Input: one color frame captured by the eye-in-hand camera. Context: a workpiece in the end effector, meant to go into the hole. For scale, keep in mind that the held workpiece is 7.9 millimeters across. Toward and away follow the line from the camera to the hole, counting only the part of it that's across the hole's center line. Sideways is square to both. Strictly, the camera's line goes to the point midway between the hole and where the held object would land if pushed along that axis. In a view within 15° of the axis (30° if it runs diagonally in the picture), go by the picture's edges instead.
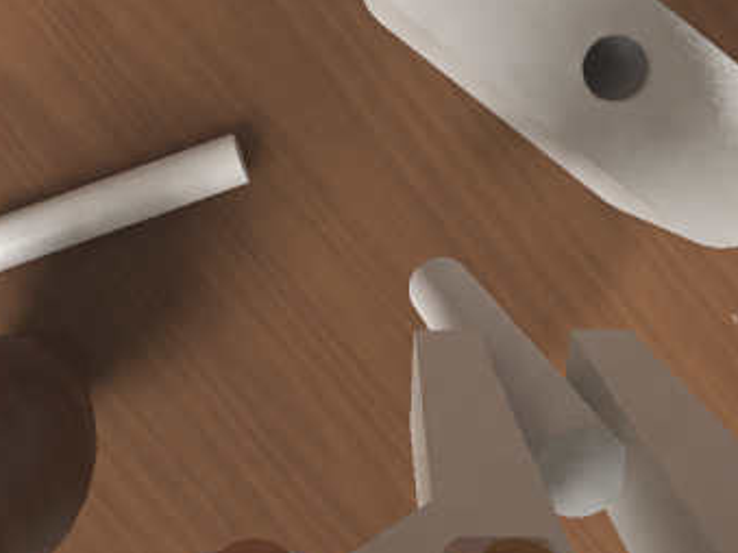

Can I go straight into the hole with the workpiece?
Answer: Not yet. Tilt the workpiece's back end 3° toward the top of the picture and 8° toward the viewer, pivoting on its leading end. Move the workpiece 3.41 cm toward the top of the picture and 0.88 cm away from the viewer. Then guide it straight in.
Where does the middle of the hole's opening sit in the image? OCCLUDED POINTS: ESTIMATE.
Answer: [616, 68]
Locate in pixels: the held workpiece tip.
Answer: [440, 287]
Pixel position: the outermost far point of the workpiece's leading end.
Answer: [467, 298]
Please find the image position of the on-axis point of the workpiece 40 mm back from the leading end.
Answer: [572, 459]
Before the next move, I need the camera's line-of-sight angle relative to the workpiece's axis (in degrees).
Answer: 25°
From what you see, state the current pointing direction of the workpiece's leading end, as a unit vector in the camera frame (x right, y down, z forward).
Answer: [-0.10, -0.18, 0.98]
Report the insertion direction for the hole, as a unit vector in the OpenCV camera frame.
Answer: [0.00, -0.07, 1.00]
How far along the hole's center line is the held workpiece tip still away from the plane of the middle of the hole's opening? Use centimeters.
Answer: 0.25 cm
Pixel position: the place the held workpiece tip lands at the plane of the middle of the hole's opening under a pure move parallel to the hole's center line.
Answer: [436, 282]
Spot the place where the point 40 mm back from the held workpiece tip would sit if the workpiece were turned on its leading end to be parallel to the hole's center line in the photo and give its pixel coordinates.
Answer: [524, 409]
